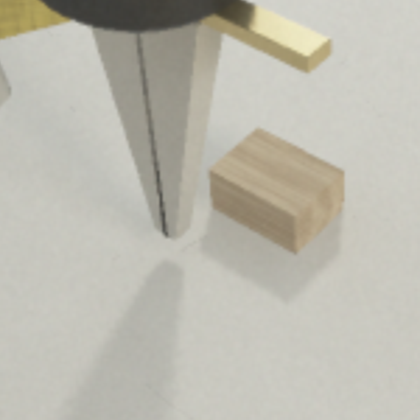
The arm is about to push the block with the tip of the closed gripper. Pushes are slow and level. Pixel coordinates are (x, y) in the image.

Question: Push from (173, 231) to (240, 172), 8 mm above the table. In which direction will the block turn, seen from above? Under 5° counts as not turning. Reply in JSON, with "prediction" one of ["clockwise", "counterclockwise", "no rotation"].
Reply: {"prediction": "clockwise"}
